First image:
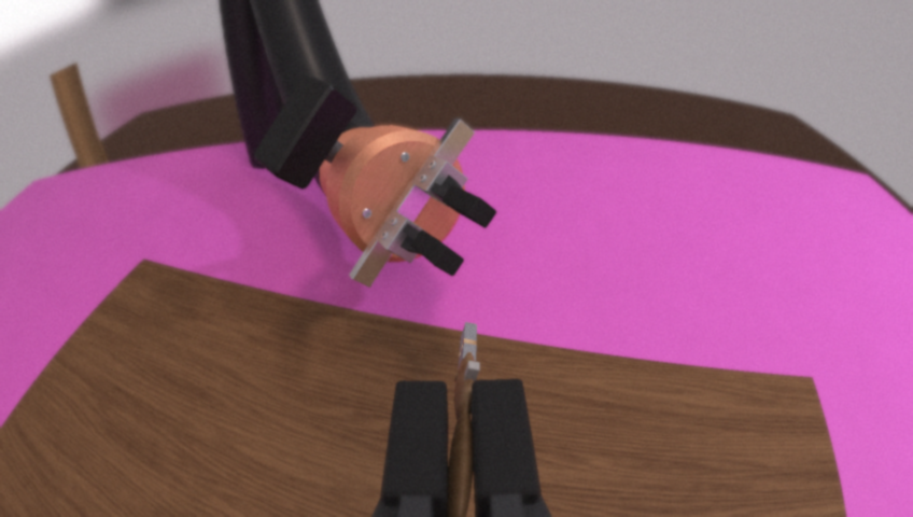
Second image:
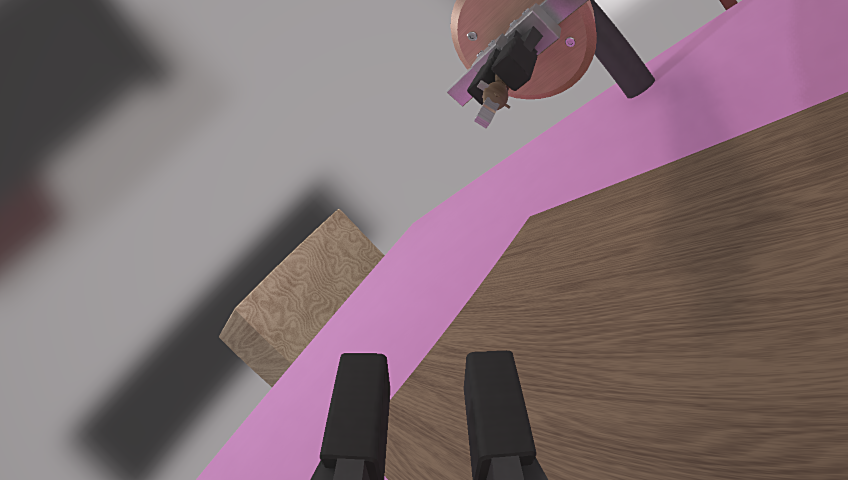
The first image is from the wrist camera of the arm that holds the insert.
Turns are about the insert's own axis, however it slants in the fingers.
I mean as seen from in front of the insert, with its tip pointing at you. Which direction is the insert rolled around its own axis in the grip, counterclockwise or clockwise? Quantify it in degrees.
counterclockwise, 13°

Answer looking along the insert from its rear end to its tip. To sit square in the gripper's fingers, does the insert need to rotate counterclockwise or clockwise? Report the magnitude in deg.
counterclockwise, 13°
